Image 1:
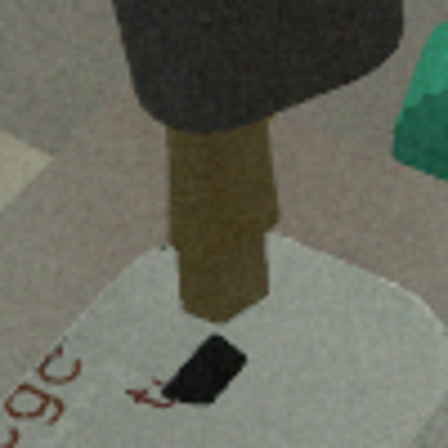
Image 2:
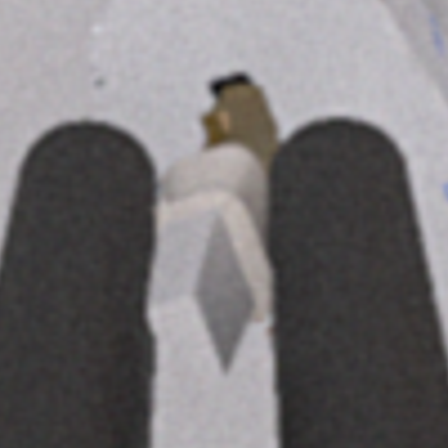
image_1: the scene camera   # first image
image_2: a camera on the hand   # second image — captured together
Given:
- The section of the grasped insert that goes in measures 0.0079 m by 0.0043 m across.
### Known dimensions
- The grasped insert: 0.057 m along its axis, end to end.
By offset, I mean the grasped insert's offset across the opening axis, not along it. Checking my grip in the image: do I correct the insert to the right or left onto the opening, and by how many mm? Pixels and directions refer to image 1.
Left, 3.1 mm
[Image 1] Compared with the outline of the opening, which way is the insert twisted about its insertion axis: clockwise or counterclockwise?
It's twisted clockwise.
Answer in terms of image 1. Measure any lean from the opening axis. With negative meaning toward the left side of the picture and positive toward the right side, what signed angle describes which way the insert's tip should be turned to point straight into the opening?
+5°
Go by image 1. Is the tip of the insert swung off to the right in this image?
No.
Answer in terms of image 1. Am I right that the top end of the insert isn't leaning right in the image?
No
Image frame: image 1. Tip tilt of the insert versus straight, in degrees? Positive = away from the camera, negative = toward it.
-6°
